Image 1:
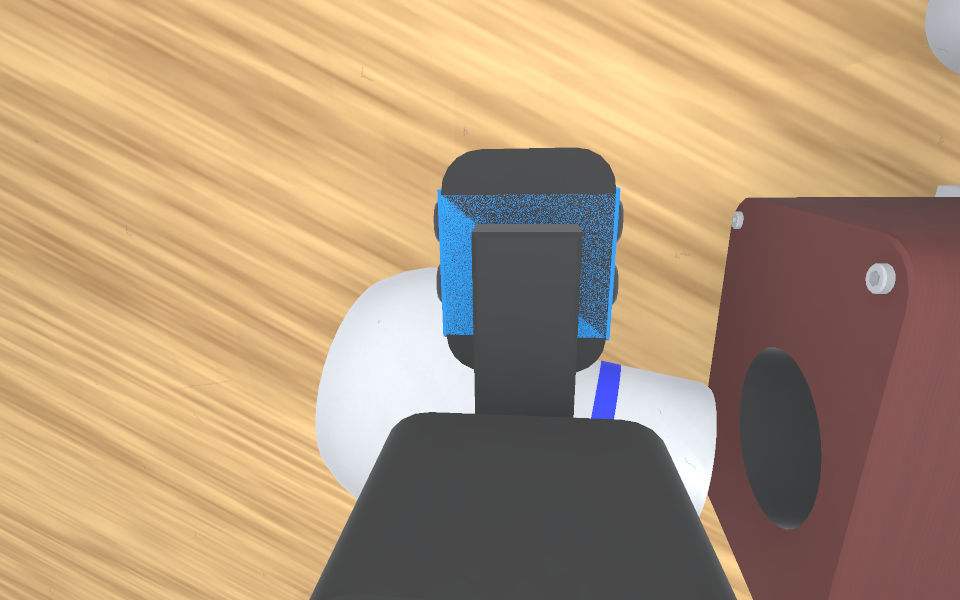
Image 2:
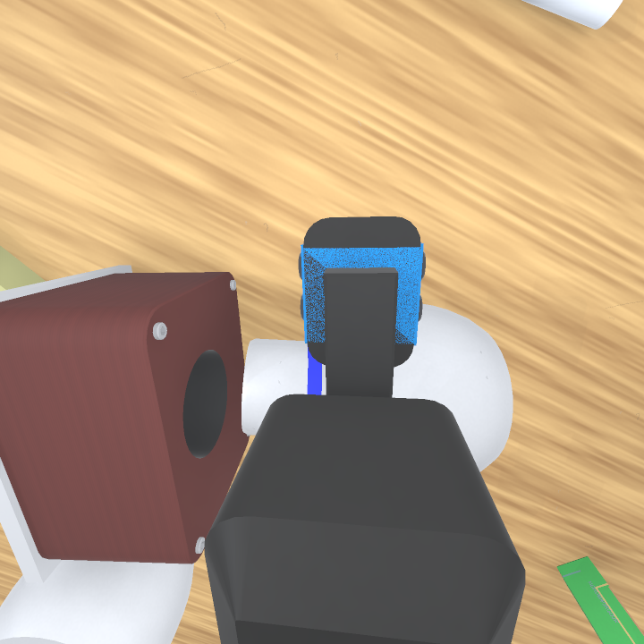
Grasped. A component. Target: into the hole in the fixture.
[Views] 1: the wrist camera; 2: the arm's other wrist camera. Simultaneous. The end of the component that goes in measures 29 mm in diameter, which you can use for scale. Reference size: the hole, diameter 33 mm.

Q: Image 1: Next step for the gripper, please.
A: Swing the component's rear end 10 deg toward the bottom of the picture and 4 deg toward the viewer, pivoting on its tip. Move the component 5 mm toward the top of the picture and 3 mm toward the viewer. Then slide it straight in.
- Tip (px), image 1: [695, 455]
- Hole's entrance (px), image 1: [773, 433]
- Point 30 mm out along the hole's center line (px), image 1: [610, 422]
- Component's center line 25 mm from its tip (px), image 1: [570, 423]
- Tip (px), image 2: [247, 385]
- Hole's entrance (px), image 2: [208, 401]
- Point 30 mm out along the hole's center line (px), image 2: [302, 402]
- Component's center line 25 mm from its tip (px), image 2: [327, 387]
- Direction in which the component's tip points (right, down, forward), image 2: [-0.99, -0.06, -0.13]
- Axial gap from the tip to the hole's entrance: 13 mm
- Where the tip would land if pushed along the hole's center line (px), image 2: [206, 384]
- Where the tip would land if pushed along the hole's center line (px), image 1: [768, 461]
